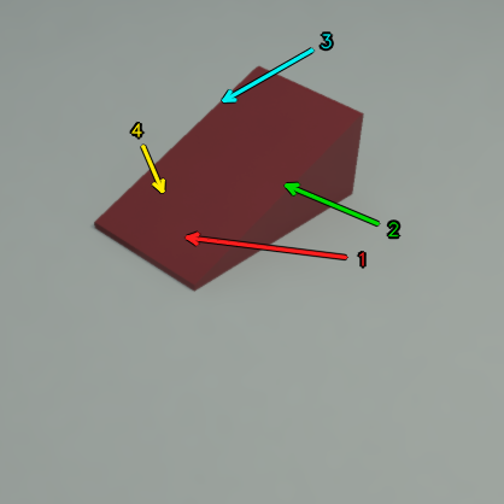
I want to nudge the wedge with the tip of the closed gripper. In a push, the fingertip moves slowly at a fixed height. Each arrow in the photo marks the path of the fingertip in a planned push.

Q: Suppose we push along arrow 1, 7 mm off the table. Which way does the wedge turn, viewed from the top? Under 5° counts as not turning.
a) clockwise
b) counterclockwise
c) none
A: a
